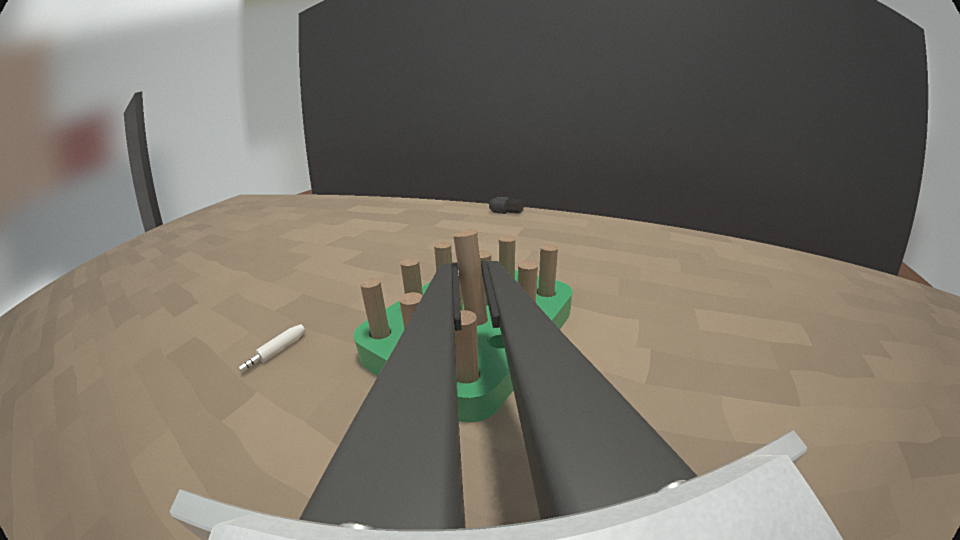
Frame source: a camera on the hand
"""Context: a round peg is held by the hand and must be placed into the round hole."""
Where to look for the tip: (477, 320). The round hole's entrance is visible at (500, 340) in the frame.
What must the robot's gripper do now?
Swing the round peg's tail end 6 degrees to the right and 8 degrees nearer to the camera, pivoting on its tip. Move the round peg 9.7 mm to the right and 0.9 mm further from the camera. Then push it straight in.
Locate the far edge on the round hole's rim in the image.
(499, 333)
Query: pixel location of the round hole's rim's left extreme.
(488, 340)
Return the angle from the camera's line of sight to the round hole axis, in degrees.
52
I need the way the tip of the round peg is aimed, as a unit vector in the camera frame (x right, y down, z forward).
[0.12, 0.95, 0.30]
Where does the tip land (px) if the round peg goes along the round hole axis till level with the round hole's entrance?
(477, 341)
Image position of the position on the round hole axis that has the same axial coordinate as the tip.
(500, 319)
